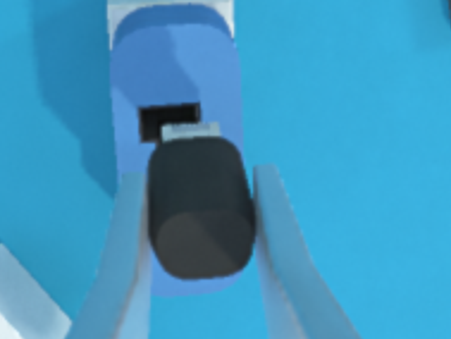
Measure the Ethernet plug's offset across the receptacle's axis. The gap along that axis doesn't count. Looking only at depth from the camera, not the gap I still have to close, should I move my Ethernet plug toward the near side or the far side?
Toward the near side.

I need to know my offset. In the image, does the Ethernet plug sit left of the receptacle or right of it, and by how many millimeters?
Right of it, 4.1 mm

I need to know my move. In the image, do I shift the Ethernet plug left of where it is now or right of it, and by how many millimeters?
Left of it, 4.1 mm
